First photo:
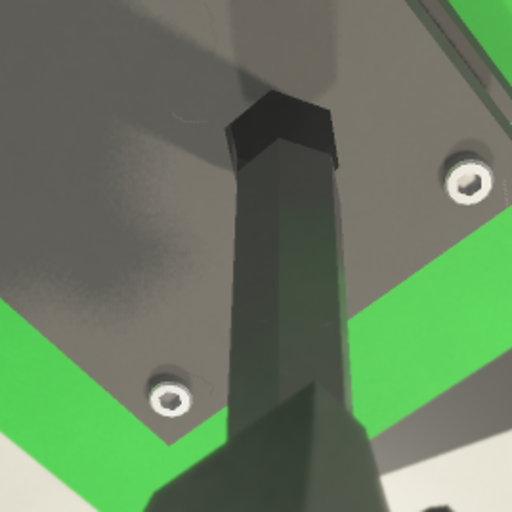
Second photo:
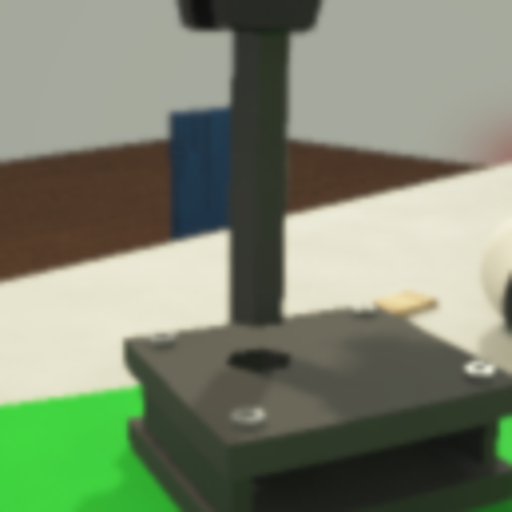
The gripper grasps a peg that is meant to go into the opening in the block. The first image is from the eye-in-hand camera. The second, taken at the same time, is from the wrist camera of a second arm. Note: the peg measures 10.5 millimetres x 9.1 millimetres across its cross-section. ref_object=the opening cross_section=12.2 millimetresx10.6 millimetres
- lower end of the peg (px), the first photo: [289, 188]
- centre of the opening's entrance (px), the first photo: [282, 148]
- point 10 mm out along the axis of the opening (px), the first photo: [283, 197]
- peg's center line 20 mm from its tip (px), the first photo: [290, 308]
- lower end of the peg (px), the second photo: [256, 318]
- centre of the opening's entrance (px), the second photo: [259, 360]
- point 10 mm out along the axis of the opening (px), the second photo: [259, 303]
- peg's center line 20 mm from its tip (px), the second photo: [258, 201]
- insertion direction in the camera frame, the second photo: [-0.02, 0.98, 0.18]
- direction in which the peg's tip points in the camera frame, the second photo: [-0.03, 0.99, 0.15]
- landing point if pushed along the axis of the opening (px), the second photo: [256, 358]
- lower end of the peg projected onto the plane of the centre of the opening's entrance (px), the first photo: [288, 153]
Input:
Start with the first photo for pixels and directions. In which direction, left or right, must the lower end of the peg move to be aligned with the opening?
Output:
left
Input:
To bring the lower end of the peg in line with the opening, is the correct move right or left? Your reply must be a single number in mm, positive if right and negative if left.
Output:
-0.6
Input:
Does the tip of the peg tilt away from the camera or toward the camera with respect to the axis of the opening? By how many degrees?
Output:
2 degrees toward
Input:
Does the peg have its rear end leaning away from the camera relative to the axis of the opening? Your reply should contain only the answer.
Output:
yes
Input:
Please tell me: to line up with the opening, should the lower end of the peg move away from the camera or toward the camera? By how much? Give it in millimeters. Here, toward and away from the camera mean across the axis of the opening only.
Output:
0.6 mm toward
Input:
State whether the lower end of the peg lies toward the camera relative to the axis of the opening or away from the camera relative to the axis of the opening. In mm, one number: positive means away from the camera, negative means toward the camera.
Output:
0.6
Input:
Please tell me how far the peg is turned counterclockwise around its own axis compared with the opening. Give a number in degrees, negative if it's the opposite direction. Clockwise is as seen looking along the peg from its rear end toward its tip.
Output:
1
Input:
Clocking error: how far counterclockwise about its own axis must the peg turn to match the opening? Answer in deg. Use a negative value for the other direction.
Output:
-1
